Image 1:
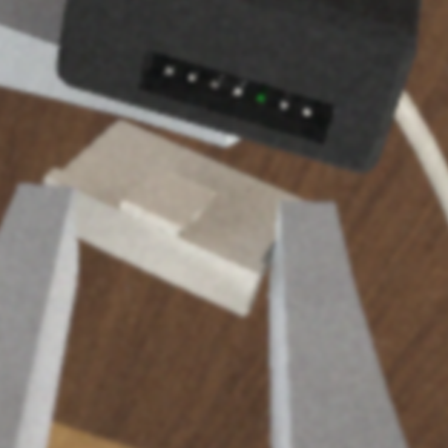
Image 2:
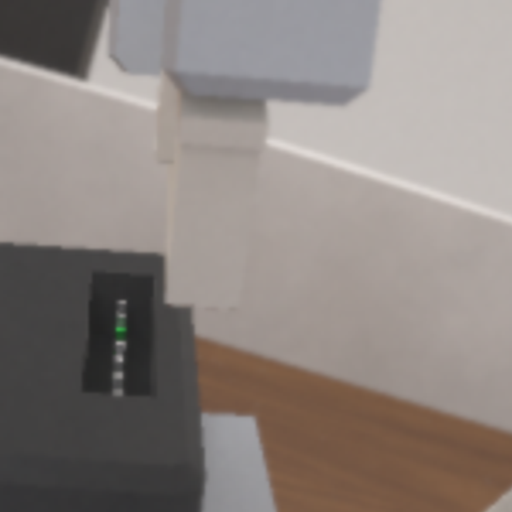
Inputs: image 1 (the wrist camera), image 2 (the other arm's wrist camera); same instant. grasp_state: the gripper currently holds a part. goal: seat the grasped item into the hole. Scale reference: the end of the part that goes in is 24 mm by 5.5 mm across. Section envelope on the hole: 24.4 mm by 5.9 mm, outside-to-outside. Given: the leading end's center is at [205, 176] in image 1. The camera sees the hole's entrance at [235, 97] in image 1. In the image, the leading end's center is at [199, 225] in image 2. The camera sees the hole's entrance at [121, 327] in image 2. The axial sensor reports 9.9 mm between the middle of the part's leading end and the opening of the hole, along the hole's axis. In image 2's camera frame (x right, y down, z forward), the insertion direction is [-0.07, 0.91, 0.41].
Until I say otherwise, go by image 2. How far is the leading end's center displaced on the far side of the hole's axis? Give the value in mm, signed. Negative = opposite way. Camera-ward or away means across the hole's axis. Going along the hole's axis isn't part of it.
-0.1
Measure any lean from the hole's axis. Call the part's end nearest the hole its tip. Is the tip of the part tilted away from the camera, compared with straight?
Yes
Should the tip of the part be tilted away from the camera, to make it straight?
No
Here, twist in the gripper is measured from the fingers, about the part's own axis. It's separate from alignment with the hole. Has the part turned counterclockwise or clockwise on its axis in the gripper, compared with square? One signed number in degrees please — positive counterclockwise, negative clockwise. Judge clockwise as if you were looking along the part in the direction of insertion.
-10
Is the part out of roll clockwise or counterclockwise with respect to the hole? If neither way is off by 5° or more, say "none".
none
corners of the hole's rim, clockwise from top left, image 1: [145, 49], [336, 105], [324, 144], [137, 89]
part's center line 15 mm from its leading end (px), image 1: [148, 240]
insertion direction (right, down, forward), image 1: [0.20, -0.48, 0.85]
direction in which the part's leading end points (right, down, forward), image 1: [0.39, -0.41, 0.82]
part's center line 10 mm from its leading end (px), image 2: [211, 117]
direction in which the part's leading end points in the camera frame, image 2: [-0.07, 0.81, 0.58]
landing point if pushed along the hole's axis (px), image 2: [188, 334]
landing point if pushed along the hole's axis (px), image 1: [222, 134]
